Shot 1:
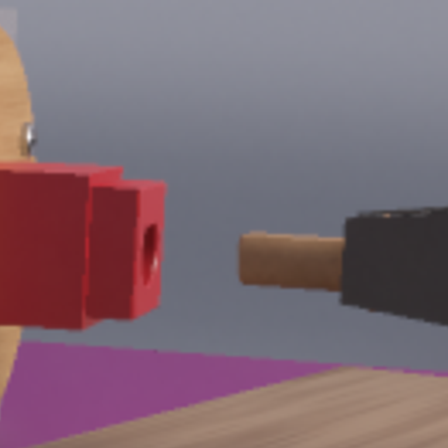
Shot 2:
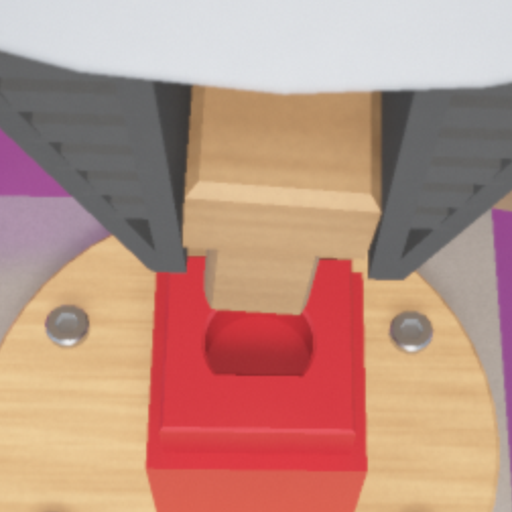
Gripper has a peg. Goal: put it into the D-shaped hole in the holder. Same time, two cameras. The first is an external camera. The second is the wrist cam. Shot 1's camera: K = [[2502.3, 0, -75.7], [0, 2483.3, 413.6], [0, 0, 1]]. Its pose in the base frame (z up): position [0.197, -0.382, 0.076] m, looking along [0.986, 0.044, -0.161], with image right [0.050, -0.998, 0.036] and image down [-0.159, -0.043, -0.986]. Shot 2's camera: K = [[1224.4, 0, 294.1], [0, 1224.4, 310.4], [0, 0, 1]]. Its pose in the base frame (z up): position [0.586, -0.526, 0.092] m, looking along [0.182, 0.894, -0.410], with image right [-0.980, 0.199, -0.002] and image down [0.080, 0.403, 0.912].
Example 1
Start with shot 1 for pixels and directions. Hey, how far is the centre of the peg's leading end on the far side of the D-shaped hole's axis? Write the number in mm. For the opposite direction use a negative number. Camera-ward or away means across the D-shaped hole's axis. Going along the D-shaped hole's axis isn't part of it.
0.4

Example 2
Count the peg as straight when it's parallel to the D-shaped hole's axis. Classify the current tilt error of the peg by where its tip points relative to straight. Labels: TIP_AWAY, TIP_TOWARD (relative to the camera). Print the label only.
TIP_AWAY
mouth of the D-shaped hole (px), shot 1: (150, 249)
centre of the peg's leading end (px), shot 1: (244, 252)
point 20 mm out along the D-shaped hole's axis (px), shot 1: (269, 257)
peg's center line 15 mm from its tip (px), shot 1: (334, 258)
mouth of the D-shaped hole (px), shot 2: (259, 340)
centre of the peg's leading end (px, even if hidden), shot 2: (256, 286)
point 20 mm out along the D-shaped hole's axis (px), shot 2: (261, 262)
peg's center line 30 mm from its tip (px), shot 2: (285, 126)
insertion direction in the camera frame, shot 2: [-0.04, 0.41, 0.91]
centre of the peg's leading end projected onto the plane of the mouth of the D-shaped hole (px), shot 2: (255, 345)
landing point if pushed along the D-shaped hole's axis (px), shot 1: (150, 246)
